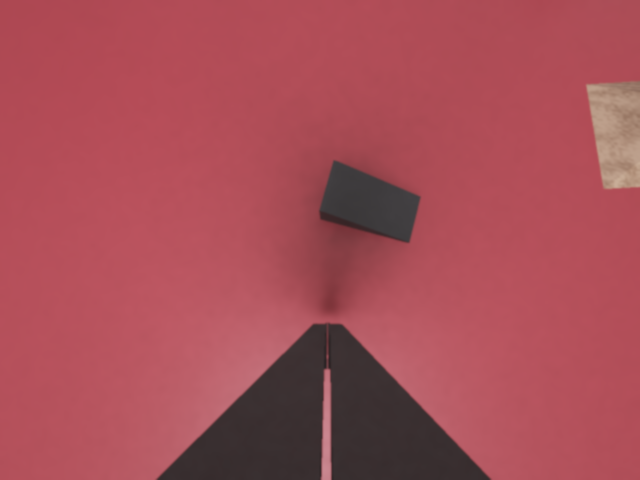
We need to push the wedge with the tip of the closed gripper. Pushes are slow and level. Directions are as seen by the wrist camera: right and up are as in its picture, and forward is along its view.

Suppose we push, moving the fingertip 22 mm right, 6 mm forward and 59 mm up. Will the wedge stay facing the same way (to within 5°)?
No.
